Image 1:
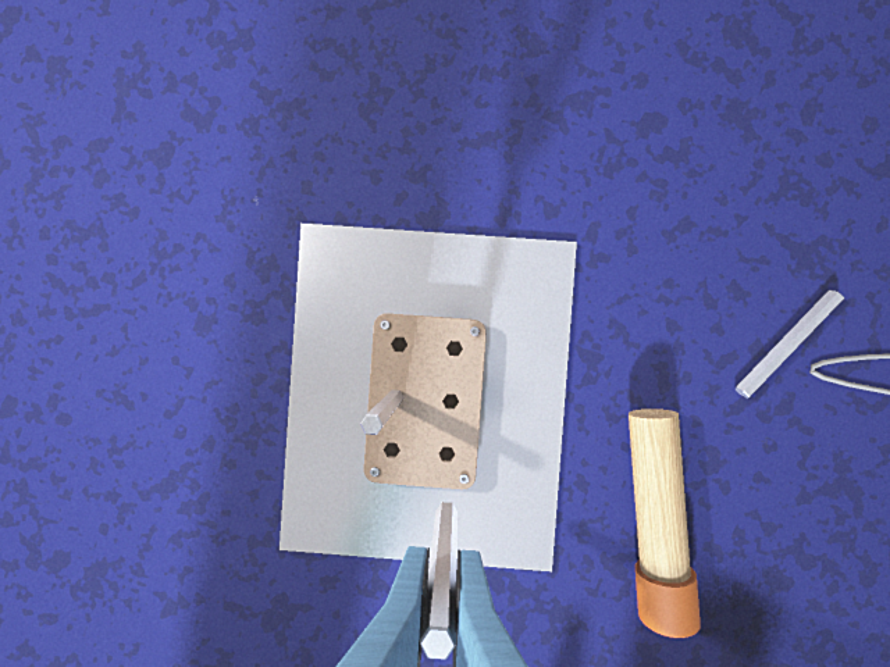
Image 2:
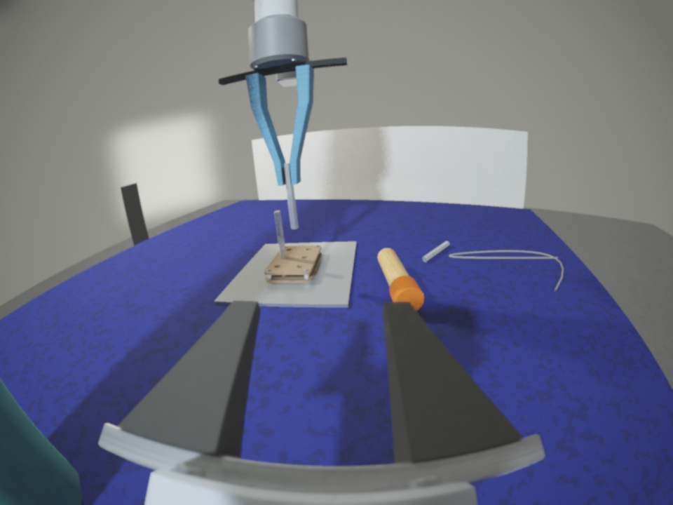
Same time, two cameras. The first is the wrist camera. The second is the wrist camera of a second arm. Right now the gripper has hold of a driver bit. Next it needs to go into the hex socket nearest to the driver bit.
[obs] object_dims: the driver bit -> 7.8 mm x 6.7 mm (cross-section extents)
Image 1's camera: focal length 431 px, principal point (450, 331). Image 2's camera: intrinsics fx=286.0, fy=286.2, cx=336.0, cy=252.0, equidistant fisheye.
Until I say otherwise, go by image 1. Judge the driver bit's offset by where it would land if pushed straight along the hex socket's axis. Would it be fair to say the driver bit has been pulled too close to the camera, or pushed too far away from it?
pushed
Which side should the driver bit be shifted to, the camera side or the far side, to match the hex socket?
The camera side, 7.0 mm.
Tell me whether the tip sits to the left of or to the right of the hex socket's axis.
Right
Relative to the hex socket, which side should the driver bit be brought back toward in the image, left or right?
Left
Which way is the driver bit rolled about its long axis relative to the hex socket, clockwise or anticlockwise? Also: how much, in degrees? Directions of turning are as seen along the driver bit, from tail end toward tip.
Anticlockwise, 1°
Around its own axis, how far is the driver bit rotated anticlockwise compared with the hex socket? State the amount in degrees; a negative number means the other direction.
1
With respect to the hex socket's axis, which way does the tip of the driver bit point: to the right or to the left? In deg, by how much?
0°
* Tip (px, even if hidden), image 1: (446, 511)
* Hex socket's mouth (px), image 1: (447, 454)
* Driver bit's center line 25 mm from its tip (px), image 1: (444, 546)
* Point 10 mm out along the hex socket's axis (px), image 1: (446, 461)
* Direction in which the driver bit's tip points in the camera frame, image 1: [0.02, -0.01, 1.00]
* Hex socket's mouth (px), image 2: (299, 266)
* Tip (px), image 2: (294, 228)
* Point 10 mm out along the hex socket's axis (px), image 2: (298, 257)
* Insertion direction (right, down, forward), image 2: [0.07, 0.92, 0.37]
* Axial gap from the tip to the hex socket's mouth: 44.9 mm
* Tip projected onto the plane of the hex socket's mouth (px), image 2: (299, 268)
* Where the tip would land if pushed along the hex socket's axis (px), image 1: (449, 469)
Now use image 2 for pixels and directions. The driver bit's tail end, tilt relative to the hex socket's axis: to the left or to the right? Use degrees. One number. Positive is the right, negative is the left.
0
